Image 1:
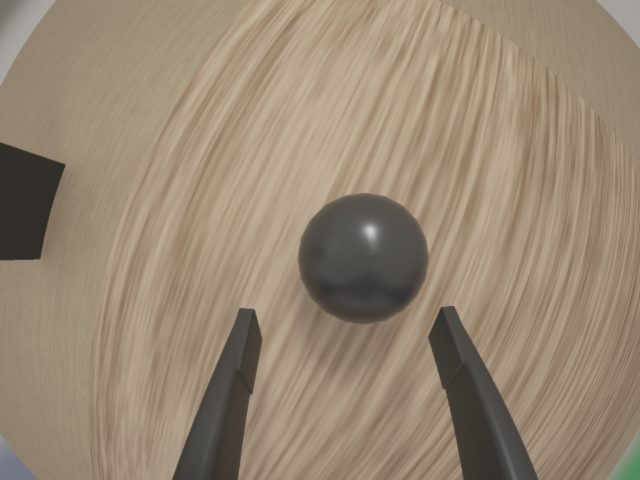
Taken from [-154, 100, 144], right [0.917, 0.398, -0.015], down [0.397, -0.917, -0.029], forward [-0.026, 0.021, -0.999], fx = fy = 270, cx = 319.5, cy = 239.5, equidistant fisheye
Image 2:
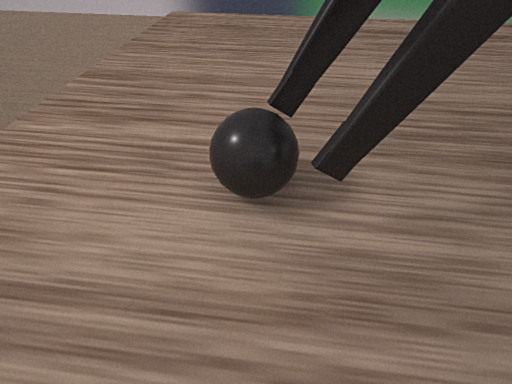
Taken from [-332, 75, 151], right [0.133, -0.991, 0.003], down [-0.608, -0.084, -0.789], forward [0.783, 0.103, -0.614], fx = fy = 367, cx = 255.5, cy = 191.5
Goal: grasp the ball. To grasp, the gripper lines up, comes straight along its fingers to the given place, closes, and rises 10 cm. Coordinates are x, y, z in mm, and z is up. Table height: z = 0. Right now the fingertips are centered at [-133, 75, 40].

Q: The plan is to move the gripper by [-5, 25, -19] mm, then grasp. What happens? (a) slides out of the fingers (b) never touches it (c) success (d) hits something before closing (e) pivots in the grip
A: c

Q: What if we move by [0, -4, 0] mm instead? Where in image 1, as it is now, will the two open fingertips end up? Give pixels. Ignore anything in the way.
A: [256, 332] and [429, 330]

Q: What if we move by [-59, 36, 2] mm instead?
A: [171, 189] and [339, 184]
